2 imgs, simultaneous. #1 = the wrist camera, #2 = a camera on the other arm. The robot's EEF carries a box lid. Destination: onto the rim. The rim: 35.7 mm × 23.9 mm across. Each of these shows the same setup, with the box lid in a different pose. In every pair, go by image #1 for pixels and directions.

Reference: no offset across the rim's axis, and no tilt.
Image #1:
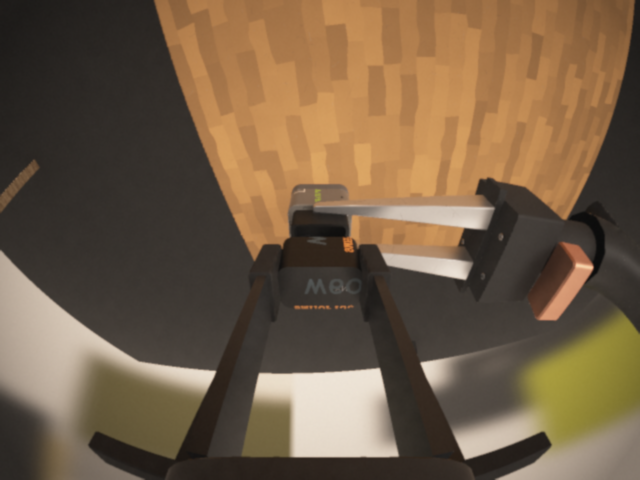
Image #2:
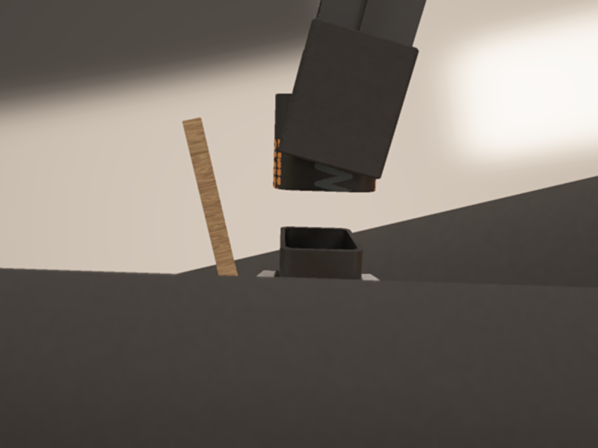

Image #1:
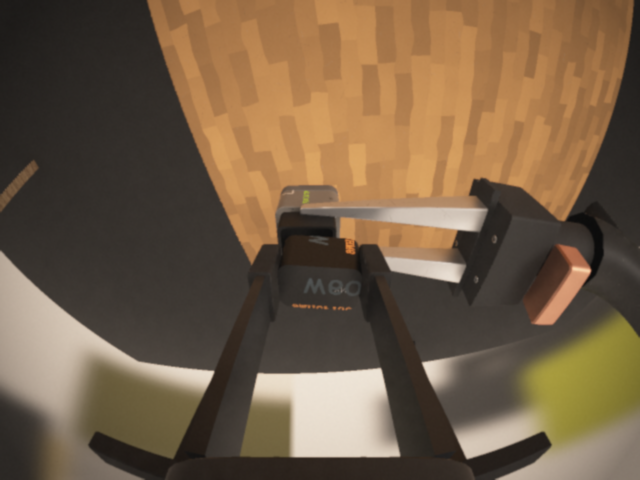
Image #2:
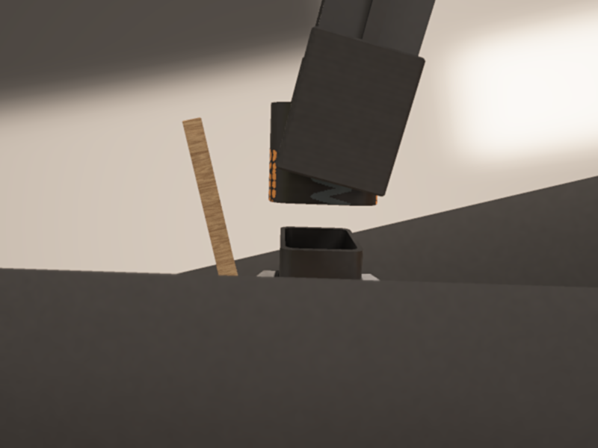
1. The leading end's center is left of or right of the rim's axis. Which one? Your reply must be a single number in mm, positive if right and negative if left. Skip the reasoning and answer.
+8.7
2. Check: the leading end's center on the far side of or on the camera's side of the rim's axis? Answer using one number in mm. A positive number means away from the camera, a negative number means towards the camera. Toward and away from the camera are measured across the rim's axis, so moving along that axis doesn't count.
+0.1

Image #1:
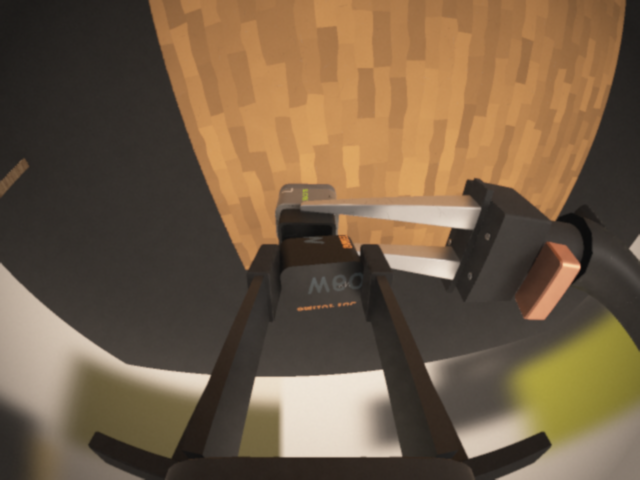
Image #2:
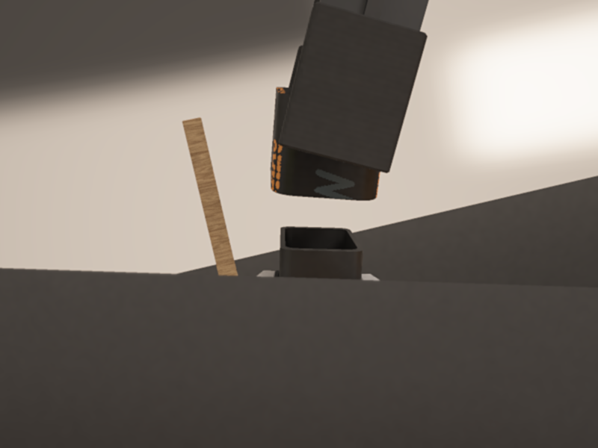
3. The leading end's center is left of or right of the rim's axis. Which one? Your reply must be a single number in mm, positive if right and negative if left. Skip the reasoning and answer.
+5.5
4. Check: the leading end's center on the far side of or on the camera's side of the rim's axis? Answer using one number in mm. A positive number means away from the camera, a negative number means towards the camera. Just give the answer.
+1.0

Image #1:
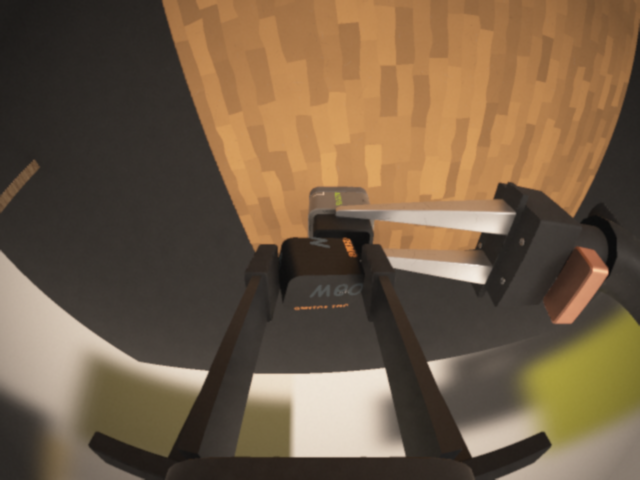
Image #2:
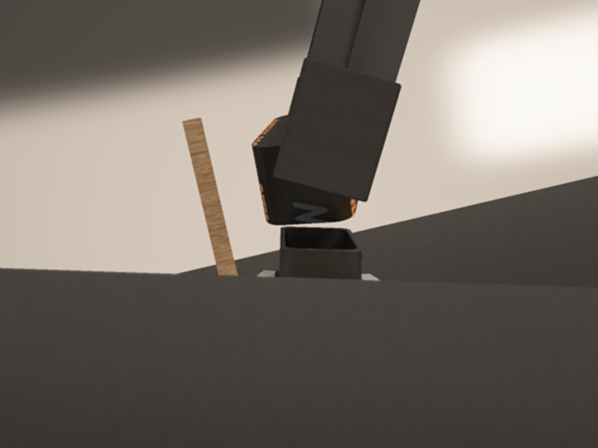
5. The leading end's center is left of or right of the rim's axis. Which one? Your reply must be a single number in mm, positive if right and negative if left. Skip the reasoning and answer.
-16.8
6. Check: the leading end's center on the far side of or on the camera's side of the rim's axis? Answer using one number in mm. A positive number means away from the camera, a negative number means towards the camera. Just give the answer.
-1.3

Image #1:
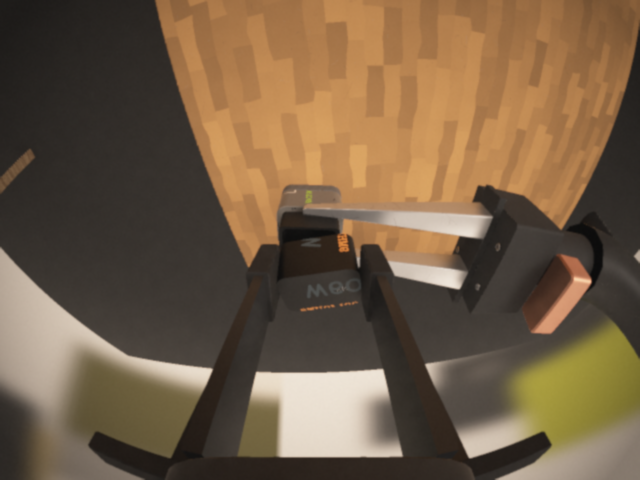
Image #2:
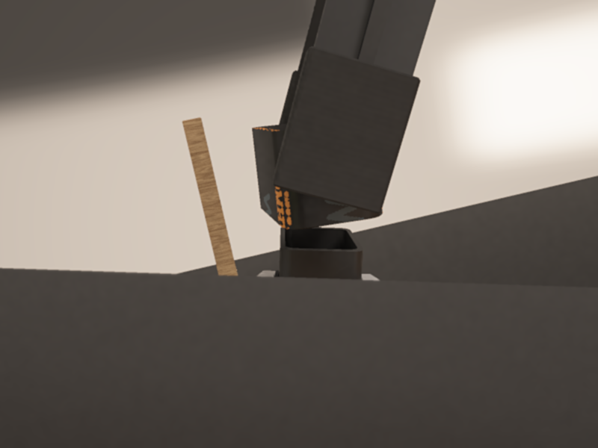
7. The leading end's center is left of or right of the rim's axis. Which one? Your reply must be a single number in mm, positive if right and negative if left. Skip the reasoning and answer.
+6.1
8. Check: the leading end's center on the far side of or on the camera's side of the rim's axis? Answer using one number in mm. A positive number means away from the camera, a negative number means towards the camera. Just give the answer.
+1.2

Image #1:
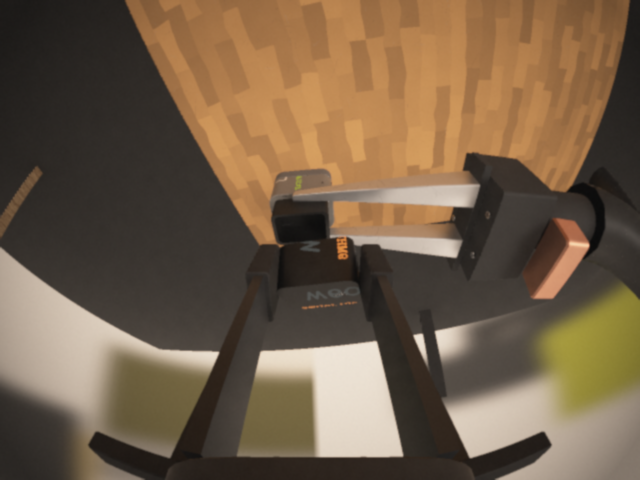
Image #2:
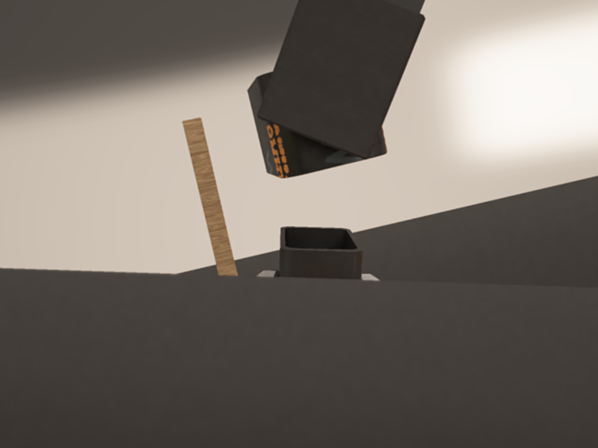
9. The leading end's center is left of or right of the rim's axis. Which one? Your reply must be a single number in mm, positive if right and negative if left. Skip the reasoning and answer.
+11.4
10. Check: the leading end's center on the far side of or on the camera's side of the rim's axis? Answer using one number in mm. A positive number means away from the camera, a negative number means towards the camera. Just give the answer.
-0.8
